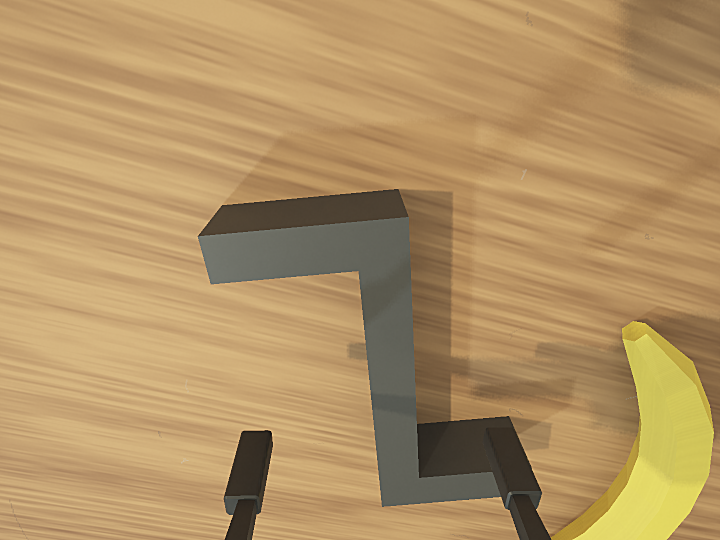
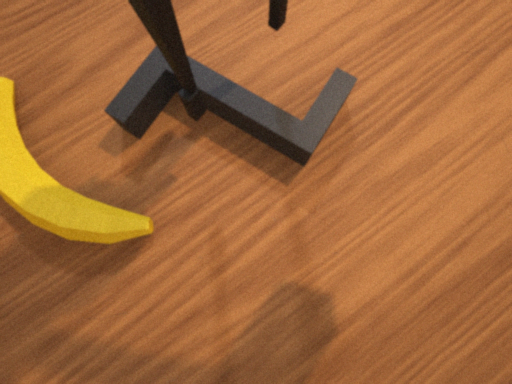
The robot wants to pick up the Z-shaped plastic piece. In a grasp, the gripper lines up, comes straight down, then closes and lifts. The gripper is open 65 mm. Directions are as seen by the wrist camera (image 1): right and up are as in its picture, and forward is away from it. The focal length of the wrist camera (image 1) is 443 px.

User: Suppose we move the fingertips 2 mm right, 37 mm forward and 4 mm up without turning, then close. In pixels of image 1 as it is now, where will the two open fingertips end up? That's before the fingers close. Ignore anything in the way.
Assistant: [295, 390] and [461, 389]

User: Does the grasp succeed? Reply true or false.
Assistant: true

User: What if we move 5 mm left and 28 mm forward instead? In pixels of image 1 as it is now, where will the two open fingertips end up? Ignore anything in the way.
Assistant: [274, 409] and [449, 407]

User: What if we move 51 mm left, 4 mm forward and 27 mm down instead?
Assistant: [114, 519] and [321, 516]

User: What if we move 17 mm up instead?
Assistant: [272, 380] and [483, 379]

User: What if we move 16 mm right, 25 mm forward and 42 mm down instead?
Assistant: [329, 527] and [507, 524]

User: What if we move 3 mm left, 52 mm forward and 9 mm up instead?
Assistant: [290, 369] and [443, 368]

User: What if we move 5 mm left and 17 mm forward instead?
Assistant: [268, 419] and [456, 417]
